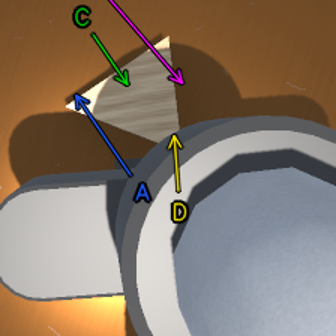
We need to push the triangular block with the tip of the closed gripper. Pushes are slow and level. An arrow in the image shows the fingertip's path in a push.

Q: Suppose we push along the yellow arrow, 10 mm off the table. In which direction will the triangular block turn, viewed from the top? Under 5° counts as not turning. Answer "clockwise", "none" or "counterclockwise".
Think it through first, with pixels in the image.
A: The push goes from (178, 191) to (174, 135).
In the image, it goes mostly up.
The center of mass is at (137, 99).
The push's line passes right of the center of mass.
Pushing up, right of the center of mass, turns it counterclockwise.
Answer: counterclockwise
